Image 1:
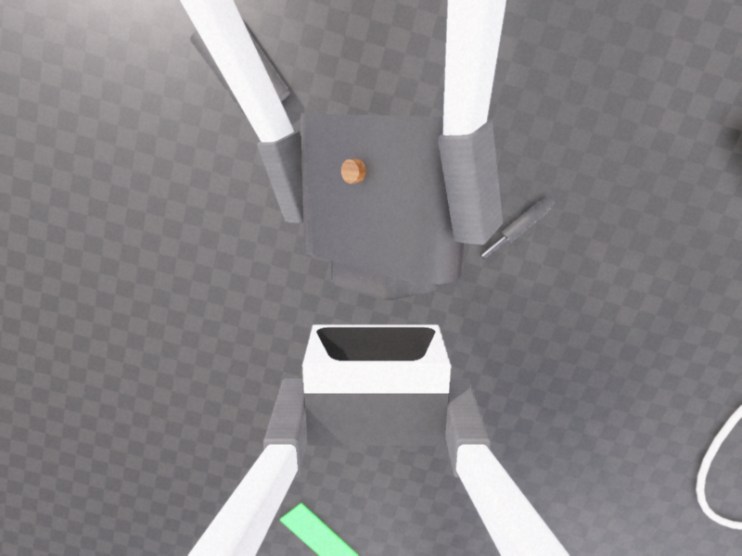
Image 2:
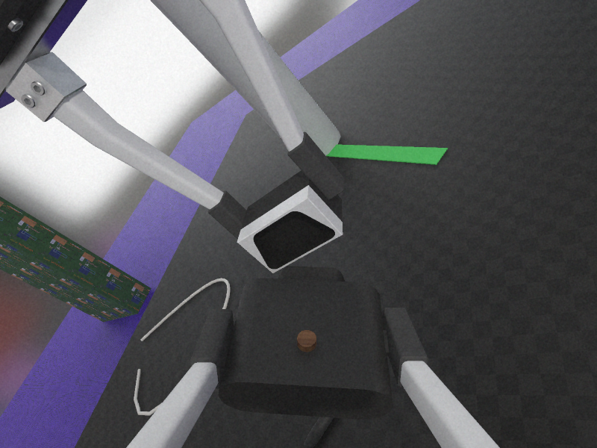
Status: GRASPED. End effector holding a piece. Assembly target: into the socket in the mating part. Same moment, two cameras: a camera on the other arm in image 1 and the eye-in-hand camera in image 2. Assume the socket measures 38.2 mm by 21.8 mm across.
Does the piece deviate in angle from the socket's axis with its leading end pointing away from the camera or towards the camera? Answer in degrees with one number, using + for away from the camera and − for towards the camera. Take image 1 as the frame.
-1.6

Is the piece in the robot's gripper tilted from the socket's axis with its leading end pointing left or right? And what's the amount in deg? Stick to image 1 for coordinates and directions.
1.2° left

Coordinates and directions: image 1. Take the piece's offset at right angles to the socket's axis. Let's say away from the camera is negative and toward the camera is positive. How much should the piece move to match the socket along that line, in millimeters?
+17.5 mm

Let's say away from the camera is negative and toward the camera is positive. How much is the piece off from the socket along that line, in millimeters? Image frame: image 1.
-17.5 mm

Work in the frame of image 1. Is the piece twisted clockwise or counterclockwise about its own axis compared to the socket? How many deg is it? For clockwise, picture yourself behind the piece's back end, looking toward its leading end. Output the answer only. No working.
38.8° clockwise

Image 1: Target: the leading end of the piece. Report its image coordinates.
x=376, y=284

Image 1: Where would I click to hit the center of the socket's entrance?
x=376, y=342

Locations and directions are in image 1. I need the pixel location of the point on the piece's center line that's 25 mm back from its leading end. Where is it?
x=378, y=209

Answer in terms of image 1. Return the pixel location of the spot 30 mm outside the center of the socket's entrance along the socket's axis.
x=376, y=247

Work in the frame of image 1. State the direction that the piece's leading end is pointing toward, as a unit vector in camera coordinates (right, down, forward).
[-0.02, 0.95, 0.32]

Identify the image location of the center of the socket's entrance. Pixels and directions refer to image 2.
x=288, y=239

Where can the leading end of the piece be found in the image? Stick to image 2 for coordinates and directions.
x=311, y=281

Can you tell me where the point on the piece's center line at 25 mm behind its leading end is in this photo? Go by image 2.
x=308, y=330

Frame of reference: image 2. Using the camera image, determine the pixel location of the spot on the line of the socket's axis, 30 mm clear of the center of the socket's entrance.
x=281, y=289

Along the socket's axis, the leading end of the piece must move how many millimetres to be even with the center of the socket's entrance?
12.1 mm

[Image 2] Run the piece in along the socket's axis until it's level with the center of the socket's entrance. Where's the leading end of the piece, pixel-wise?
x=312, y=262

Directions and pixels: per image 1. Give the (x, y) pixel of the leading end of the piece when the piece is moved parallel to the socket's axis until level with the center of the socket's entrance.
x=376, y=318
